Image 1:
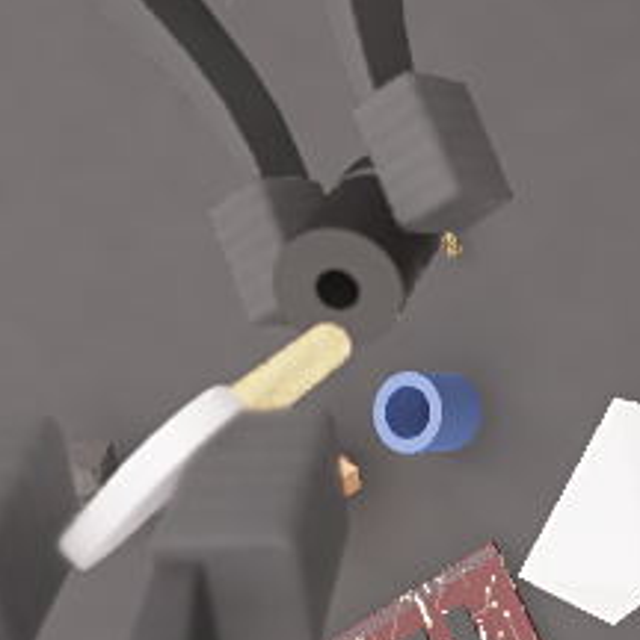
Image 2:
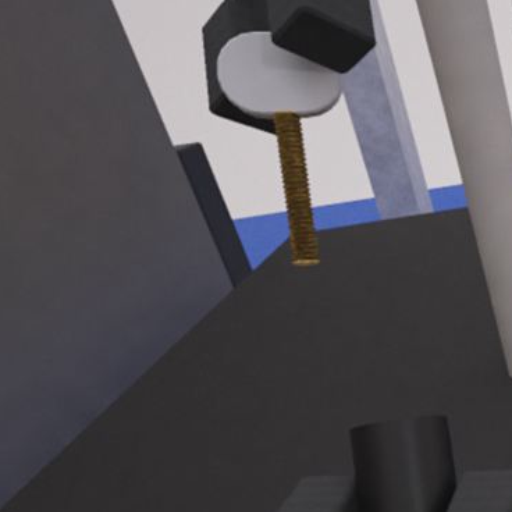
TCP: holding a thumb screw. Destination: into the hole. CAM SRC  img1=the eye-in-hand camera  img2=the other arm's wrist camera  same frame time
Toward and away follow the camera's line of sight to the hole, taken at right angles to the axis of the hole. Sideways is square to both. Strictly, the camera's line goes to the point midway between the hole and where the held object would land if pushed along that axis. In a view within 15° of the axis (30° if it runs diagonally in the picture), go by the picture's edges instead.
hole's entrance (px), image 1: [337, 289]
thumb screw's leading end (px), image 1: [330, 343]
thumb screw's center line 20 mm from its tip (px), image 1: [215, 429]
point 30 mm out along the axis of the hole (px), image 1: [244, 426]
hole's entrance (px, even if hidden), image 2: [399, 423]
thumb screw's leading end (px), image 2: [306, 264]
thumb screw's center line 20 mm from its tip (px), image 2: [289, 133]
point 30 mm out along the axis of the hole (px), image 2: [374, 237]
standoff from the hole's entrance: 27.0 mm
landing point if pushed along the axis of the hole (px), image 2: [328, 434]
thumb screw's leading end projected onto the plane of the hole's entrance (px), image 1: [403, 230]
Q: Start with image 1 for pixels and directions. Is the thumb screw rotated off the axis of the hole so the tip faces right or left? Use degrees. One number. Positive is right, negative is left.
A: 9
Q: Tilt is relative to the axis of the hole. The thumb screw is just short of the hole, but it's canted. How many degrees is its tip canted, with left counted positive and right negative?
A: -9°
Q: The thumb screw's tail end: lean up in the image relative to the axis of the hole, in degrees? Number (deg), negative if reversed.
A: 6
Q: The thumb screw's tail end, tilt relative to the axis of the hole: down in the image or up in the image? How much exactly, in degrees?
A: 6 degrees up
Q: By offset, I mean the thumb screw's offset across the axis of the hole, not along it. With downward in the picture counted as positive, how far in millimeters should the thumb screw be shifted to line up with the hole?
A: +7.2 mm
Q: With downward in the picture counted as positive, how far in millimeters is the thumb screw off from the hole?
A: -7.2 mm
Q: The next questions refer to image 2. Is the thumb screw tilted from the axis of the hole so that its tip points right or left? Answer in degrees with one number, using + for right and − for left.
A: 0
